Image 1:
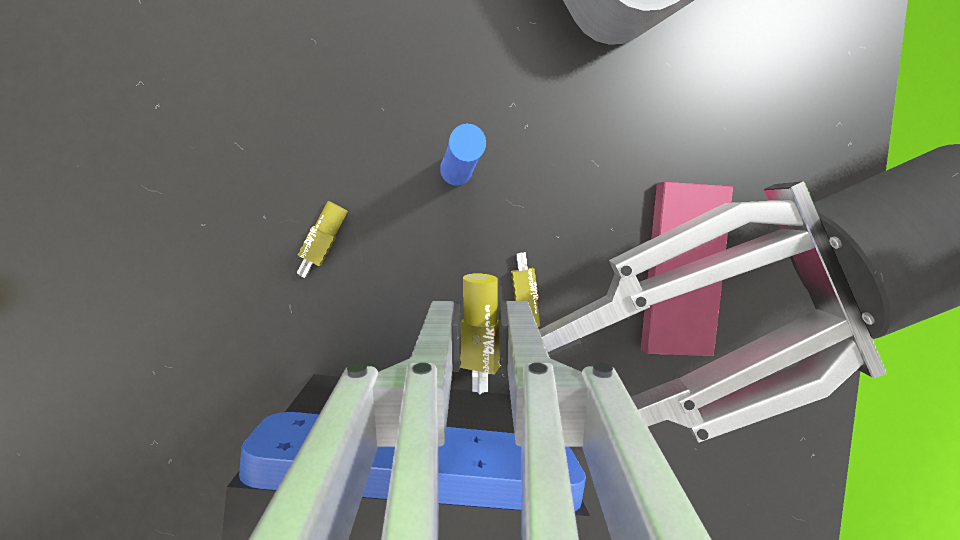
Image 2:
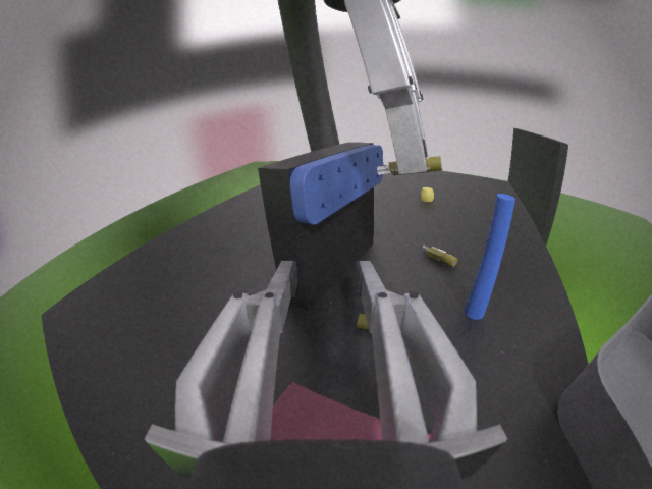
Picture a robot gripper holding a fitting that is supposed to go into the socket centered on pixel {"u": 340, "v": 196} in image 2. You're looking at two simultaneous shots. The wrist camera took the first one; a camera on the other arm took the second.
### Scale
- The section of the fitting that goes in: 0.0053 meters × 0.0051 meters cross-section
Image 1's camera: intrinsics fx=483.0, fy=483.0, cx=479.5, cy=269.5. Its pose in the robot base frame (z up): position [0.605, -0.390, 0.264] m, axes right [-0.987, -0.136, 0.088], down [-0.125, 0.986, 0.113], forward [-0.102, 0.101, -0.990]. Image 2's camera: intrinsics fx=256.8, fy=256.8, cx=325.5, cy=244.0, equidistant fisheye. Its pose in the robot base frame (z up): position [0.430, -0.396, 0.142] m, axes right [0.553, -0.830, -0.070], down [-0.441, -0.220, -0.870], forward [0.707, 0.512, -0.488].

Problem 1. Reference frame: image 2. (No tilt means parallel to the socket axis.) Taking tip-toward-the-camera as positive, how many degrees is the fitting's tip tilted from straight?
5 degrees
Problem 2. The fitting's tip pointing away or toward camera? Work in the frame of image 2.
toward
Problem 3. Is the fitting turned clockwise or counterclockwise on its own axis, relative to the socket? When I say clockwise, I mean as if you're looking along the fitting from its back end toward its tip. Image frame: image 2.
clockwise
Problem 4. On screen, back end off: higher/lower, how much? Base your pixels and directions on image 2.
Higher, 14°
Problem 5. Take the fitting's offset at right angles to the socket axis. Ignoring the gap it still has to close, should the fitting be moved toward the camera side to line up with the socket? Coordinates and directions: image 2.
No
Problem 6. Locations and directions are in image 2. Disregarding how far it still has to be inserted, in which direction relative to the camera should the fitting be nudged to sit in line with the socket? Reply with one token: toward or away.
away
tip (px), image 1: (480, 390)
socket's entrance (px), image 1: (474, 439)
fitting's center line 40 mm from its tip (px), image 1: (480, 282)
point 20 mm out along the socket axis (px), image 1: (481, 390)
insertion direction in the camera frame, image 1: [-0.14, 0.99, 0.10]
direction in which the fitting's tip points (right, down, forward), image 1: [0.00, 0.95, 0.32]
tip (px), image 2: (378, 171)
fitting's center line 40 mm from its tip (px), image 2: (439, 163)
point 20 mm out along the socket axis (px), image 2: (366, 200)
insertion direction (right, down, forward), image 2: [-0.83, -0.22, 0.52]
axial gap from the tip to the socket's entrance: 27.3 mm
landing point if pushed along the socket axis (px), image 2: (341, 167)
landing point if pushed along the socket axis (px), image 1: (469, 464)
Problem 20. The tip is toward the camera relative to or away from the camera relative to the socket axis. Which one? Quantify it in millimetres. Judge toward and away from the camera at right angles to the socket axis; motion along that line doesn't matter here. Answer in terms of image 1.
toward, 20.4 mm
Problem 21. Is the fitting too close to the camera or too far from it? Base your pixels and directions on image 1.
Too close
